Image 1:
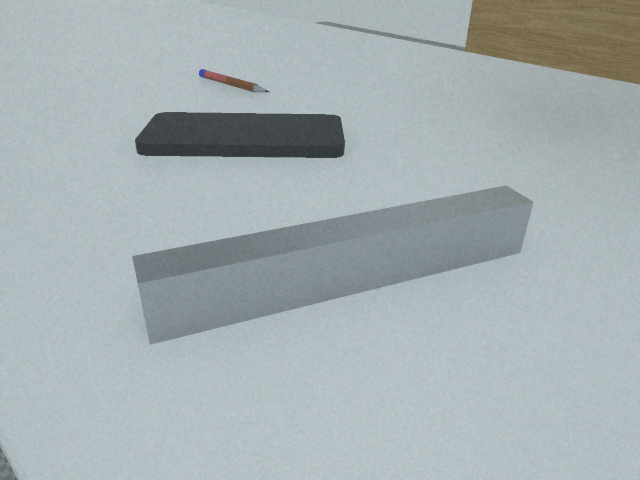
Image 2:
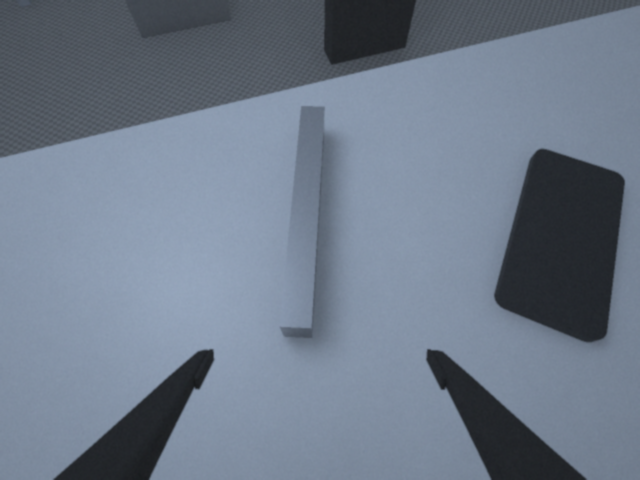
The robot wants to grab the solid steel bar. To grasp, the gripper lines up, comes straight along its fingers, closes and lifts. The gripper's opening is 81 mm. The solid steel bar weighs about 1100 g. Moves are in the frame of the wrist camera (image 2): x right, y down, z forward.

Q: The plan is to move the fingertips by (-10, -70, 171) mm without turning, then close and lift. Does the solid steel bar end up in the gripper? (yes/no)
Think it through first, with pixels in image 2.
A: Open fingertips: (259, 209) and (356, 209)
Their height above the table: 10 mm
Way in: clear.
The fingers overlap it by 31 mm from their tips.
Width at the pads: 21 mm
Once gripped, the pads press on it head-on.
Weight: about 1100 g
Center of mass: (306, 210)
The pads can hold that.
Answer: yes

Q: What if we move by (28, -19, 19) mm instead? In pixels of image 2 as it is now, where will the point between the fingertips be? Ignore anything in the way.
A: (384, 296)

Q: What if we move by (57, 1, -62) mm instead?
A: (587, 447)

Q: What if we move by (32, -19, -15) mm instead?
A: (415, 313)

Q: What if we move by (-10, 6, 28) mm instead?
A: (297, 348)

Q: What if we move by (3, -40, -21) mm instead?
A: (328, 250)

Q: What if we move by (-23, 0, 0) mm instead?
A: (261, 354)

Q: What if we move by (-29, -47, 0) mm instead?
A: (244, 230)

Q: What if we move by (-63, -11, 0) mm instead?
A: (155, 325)
